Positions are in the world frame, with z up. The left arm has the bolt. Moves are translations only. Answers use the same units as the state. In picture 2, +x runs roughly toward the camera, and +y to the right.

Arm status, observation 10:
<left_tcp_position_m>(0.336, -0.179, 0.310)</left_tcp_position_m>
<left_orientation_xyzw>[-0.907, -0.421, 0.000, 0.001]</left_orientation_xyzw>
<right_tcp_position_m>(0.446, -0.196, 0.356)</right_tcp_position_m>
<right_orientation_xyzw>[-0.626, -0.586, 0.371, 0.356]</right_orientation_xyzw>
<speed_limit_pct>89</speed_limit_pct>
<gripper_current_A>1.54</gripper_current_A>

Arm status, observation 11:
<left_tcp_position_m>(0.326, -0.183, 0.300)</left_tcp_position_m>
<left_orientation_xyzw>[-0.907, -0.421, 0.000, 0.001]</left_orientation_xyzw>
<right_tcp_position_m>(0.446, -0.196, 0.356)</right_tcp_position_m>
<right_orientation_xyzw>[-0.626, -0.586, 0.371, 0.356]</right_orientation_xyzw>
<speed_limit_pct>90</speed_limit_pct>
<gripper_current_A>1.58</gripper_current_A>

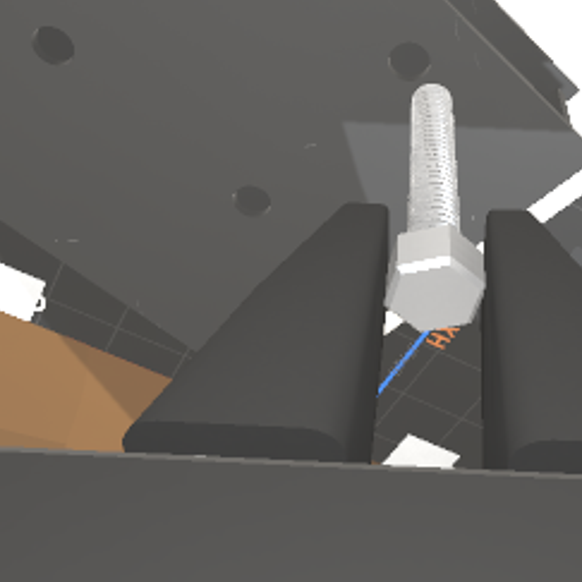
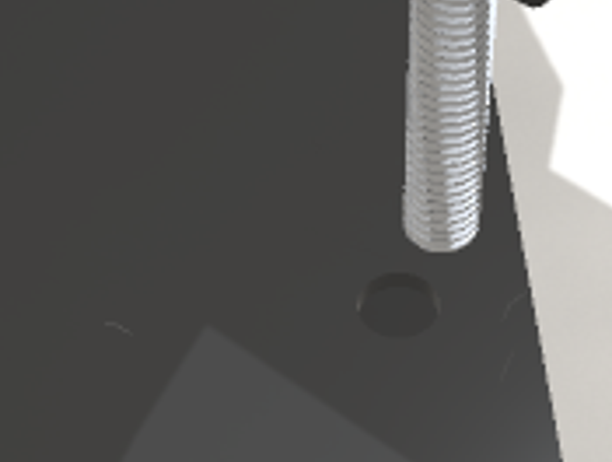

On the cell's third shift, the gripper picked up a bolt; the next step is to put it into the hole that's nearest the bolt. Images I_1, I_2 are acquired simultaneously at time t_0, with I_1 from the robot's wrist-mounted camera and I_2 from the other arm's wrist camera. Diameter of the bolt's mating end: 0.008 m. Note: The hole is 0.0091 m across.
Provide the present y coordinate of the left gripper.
-0.183 m
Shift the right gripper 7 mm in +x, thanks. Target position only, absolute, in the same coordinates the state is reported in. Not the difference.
(0.453, -0.196, 0.356)
